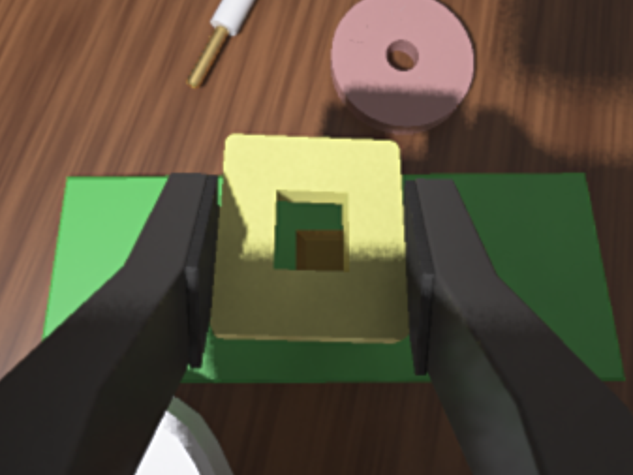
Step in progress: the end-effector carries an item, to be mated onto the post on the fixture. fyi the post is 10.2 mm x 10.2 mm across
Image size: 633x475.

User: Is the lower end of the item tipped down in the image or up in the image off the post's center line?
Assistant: Down

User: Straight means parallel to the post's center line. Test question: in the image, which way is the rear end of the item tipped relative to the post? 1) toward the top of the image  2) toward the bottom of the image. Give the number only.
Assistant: 1

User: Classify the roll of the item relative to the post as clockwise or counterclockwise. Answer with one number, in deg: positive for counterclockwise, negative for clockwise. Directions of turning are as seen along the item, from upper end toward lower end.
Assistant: -2

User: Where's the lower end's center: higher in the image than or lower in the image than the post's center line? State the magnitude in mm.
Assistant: Higher, 3 mm

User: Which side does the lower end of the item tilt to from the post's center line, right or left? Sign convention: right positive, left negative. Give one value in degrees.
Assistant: -5

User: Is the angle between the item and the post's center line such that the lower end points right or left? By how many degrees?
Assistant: Left, 5°
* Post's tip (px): (328, 264)
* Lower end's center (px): (308, 239)
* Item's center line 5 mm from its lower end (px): (310, 232)
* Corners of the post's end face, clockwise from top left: (305, 240), (349, 240), (351, 288), (306, 289)
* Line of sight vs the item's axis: 12°
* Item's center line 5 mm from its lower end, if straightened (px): (308, 235)
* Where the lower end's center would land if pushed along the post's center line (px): (308, 242)
